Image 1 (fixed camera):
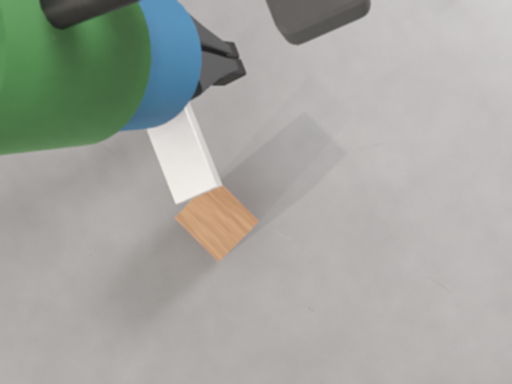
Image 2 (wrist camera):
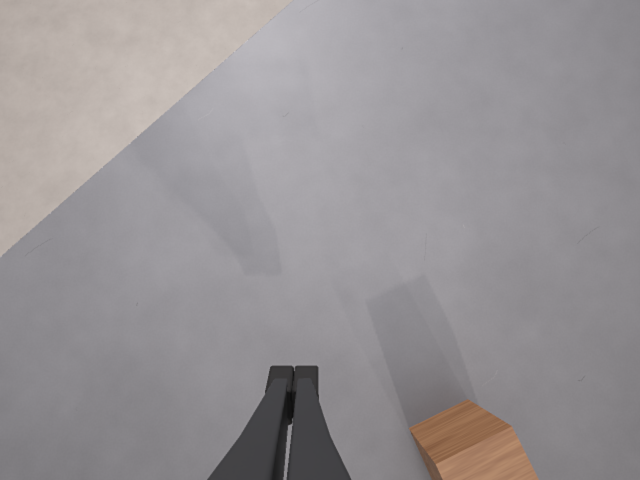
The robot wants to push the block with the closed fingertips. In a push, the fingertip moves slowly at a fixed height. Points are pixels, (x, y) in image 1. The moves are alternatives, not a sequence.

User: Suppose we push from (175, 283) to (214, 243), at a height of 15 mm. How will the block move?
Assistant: It slides, and turns counterclockwise by about 5° (seen from above).

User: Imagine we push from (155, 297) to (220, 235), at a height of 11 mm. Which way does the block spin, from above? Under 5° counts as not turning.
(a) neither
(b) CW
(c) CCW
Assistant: c

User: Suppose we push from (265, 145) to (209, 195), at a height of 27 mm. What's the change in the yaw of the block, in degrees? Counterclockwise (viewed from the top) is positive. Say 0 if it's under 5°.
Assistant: 57
